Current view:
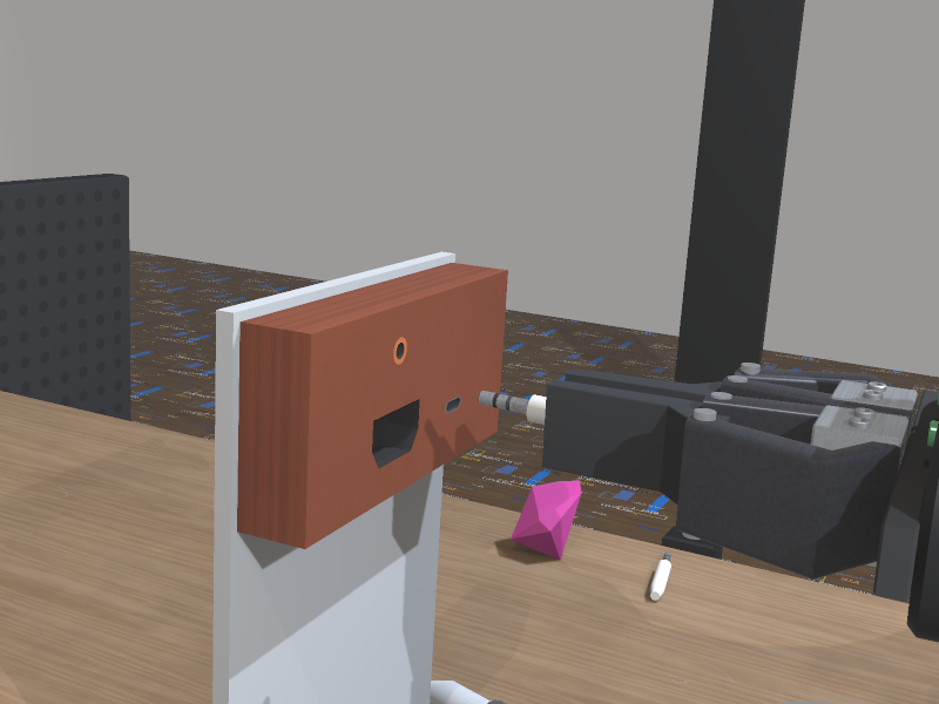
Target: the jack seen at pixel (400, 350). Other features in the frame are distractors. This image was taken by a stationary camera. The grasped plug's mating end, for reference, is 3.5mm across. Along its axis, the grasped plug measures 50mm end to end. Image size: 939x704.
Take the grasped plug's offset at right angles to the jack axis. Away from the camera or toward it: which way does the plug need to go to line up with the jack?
toward
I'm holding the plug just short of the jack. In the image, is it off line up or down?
down
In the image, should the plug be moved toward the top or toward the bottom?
Top
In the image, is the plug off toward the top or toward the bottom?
Bottom
